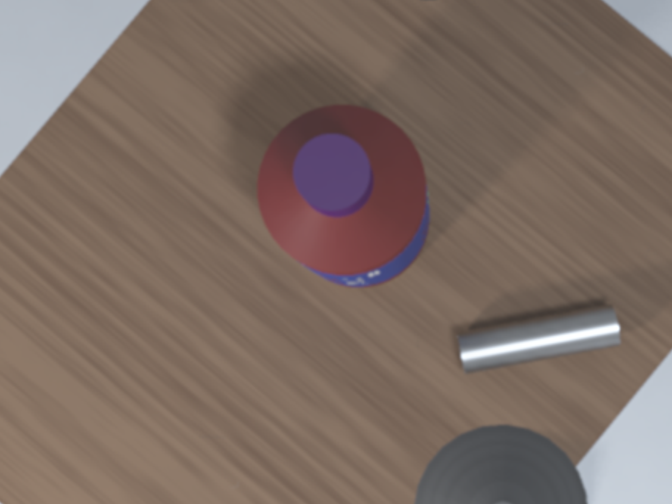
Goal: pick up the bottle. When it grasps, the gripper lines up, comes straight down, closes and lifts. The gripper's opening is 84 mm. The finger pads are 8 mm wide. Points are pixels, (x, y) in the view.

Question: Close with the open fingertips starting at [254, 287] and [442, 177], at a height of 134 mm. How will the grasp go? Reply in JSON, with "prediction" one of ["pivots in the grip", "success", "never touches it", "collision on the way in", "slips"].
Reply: {"prediction": "slips"}
